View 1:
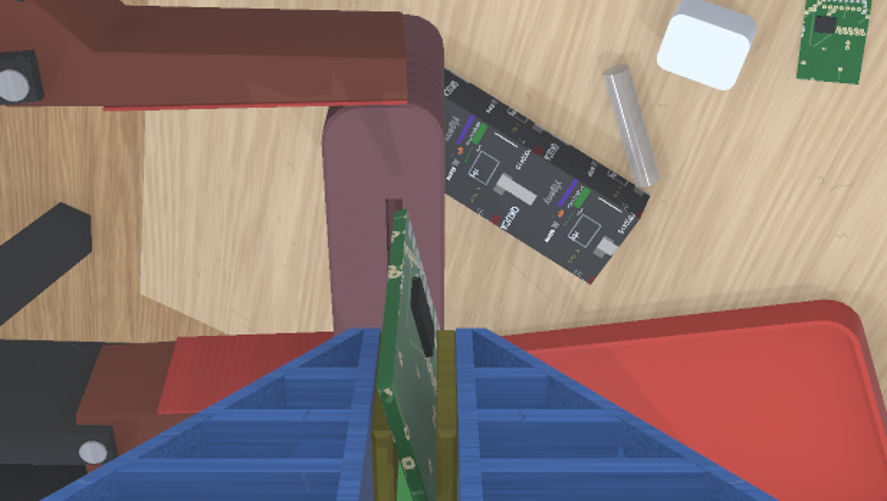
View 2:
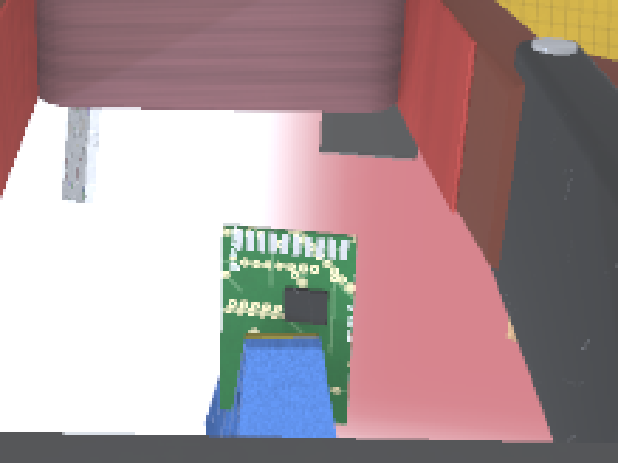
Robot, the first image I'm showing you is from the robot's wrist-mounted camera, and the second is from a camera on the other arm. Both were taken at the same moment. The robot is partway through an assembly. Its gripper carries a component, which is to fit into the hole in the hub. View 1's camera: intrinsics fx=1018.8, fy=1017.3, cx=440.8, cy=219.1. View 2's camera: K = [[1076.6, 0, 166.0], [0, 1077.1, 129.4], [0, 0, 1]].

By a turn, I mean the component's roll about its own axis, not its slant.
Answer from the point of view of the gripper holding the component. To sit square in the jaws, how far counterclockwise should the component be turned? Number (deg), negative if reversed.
-12.8
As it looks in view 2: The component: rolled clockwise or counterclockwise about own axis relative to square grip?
Clockwise
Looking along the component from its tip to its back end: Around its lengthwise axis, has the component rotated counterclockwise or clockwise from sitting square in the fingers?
Clockwise
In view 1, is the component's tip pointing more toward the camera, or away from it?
Away
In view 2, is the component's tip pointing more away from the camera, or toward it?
Toward
